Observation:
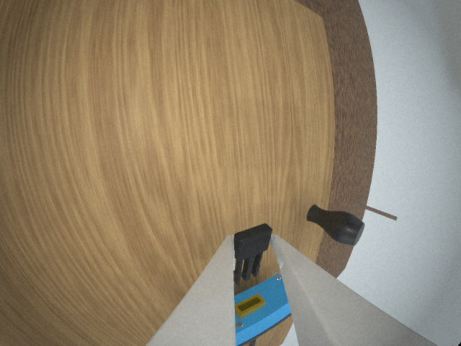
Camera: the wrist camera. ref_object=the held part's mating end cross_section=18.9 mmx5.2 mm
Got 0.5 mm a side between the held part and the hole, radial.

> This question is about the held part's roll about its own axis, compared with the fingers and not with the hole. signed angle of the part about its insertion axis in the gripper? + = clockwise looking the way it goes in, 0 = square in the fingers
-28°
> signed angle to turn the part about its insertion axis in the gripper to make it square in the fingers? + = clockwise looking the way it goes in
+28°
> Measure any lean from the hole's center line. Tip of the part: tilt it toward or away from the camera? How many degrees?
Toward, 7°
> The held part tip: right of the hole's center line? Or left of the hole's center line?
Left
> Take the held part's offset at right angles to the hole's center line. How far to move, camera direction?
4.6 mm toward the camera.
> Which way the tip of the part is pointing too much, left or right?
It points too much to the left.
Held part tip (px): (245, 278)
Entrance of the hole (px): (249, 303)
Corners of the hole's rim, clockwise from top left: (236, 306), (257, 296), (261, 300), (241, 311)
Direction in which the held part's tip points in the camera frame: [-0.04, 0.93, 0.37]
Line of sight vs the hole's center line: 34 degrees
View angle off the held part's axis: 35 degrees
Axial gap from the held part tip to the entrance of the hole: 26.8 mm
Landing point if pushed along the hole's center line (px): (242, 298)
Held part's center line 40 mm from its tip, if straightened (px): (250, 235)
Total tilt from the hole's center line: 8 degrees
